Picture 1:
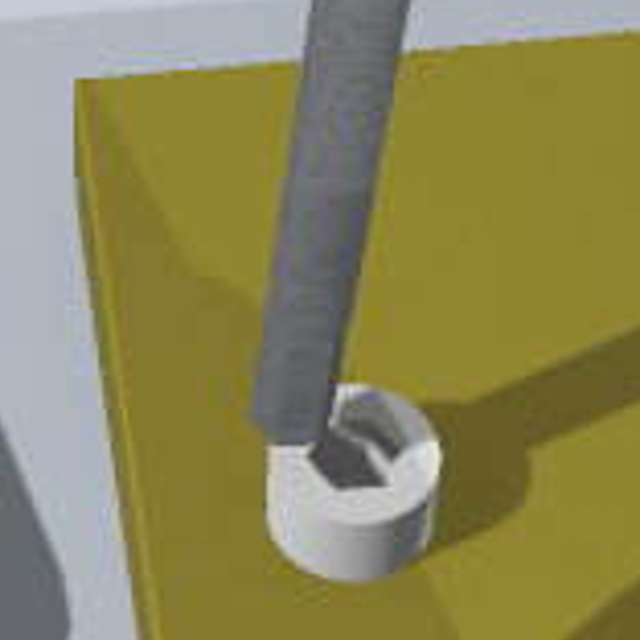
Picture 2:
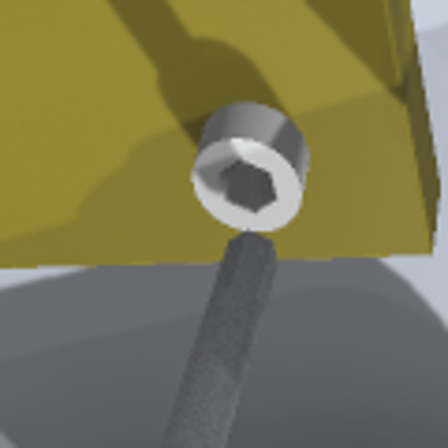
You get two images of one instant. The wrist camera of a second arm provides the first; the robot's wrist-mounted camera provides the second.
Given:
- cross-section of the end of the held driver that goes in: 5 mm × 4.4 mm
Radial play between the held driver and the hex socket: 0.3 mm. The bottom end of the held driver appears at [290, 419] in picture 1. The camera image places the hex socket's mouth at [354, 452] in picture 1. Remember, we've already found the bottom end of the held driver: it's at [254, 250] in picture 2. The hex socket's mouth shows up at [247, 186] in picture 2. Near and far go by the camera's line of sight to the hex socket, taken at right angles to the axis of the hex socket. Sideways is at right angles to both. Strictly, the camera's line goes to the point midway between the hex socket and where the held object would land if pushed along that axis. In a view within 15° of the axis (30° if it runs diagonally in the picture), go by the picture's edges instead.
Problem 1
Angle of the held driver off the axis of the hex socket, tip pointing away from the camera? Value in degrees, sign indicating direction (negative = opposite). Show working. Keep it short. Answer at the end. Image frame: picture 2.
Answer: If it were straight, the held driver would be seen about 38° from end-on
It's seen about 35° from end-on
Its back end leans 38 - 35 = 3° nearer to the camera, so its tip points further from the camera
Answer: 3
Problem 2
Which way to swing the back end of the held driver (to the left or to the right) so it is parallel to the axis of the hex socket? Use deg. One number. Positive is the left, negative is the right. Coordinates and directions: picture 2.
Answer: -3
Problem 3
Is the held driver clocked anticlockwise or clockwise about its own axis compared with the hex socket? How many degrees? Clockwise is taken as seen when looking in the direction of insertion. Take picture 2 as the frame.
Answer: 1° clockwise
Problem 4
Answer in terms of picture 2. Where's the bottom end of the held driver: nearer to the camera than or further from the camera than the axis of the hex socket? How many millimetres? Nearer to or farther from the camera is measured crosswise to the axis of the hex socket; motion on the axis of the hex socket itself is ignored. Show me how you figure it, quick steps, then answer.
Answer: Picture 2: tip at [254, 250], hex socket at [247, 186]
Picture 1: tip at [290, 419], hex socket at [354, 452]
Let g be the gap along the axis, d the offset away from picture 2's camera, and s the offset to the right in picture 2
s ≈ 1.9 mm
In picture 2 it looks 5.6 mm out along the axis: 0.59 g + 0.81 d - 0.01 s = 5.6
In picture 1 it looks -4.0 mm across the axis (right is positive): -0.99 d - 0.17 s = -4.0
Solving: g = 4.4 mm, d = 3.7 mm
Answer: 3.7 mm further
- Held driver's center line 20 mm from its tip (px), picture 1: [328, 190]
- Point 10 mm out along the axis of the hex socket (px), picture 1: [364, 350]
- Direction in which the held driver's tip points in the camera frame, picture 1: [-0.05, 0.69, 0.72]
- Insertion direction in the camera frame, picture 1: [0.01, 0.67, 0.74]
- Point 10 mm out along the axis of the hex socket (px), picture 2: [232, 250]
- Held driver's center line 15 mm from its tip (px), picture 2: [225, 341]
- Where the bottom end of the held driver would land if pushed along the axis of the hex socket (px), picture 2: [260, 223]
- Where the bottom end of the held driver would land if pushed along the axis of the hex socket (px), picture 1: [287, 462]
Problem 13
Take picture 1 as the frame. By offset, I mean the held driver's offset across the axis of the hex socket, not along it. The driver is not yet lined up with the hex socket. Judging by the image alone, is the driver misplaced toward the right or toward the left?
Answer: Toward the left
